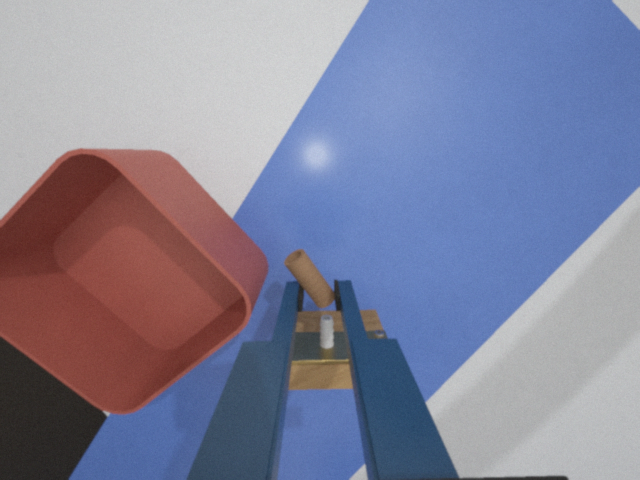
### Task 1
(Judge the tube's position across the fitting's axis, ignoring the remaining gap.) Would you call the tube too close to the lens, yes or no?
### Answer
Yes

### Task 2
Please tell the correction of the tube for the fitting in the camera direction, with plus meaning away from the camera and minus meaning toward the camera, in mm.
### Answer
+2 mm

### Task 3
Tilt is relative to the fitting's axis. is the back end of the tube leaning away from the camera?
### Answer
no

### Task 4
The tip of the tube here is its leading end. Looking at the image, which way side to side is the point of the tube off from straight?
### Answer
Right

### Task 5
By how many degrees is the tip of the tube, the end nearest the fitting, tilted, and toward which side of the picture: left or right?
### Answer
30° to the right

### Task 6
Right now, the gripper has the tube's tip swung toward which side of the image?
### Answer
Right
